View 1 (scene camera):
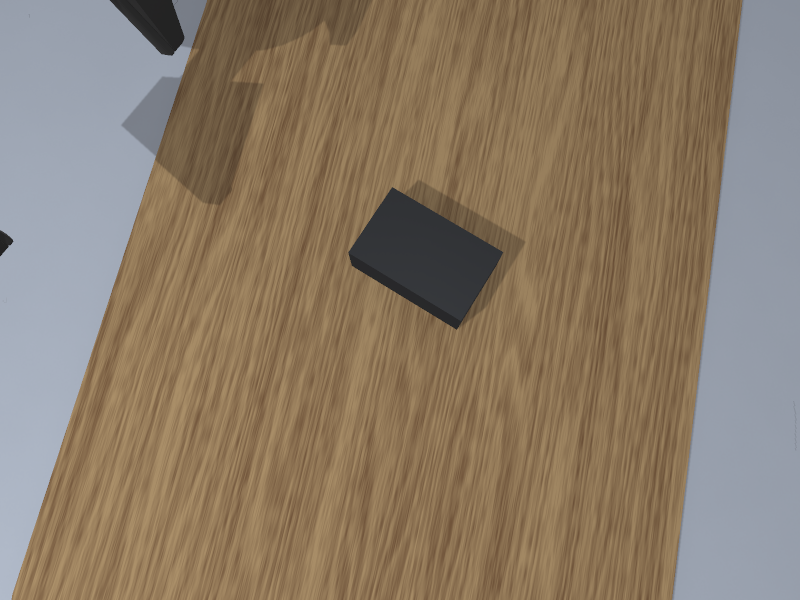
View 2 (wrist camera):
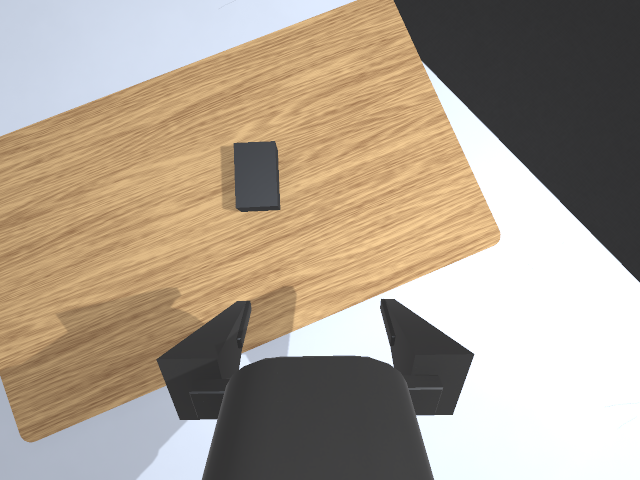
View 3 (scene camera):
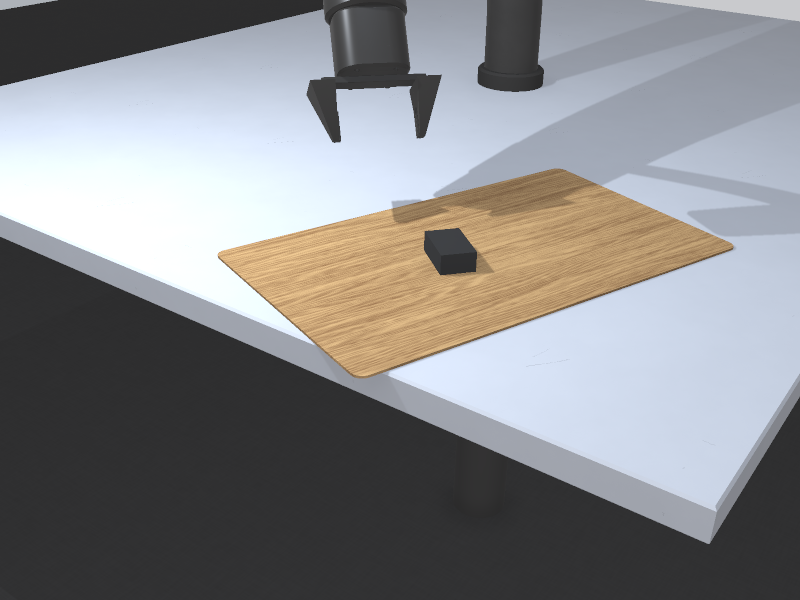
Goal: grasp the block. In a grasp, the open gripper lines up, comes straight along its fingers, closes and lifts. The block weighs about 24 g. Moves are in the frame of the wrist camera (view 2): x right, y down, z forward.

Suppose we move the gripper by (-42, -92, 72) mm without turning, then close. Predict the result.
It's held firmly, and lifts cleanly.

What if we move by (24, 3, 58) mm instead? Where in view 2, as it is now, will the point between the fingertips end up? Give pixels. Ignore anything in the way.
(350, 292)
